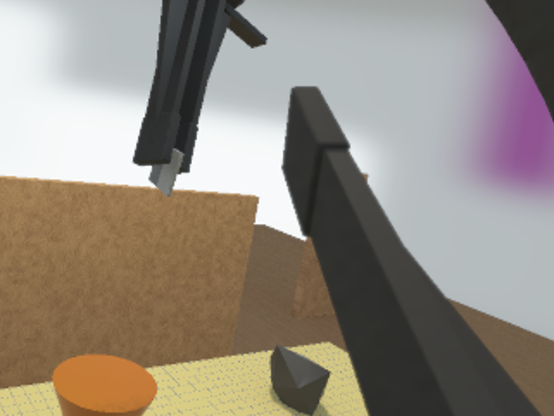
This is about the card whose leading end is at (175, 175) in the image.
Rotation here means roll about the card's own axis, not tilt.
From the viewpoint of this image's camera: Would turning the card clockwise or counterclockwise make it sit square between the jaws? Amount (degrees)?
Clockwise, 13 degrees

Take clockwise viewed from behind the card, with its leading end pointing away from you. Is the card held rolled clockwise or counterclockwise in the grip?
Clockwise

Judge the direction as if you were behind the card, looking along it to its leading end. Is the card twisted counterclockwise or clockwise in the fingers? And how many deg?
Clockwise, 13 degrees
